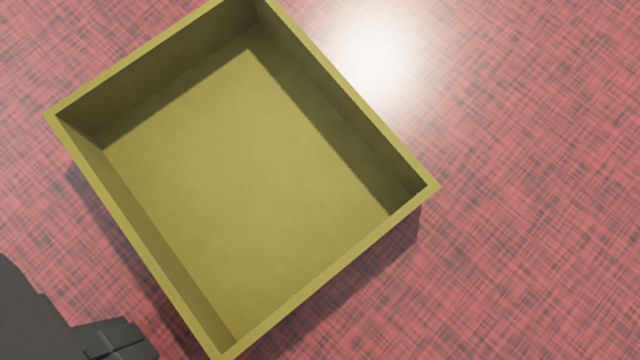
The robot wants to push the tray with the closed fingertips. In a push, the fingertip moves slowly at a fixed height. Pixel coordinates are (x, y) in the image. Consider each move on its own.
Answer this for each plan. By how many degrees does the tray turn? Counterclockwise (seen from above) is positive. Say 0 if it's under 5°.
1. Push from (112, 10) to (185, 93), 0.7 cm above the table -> 0
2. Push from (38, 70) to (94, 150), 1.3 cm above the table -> 12
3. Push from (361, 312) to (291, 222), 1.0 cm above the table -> 0
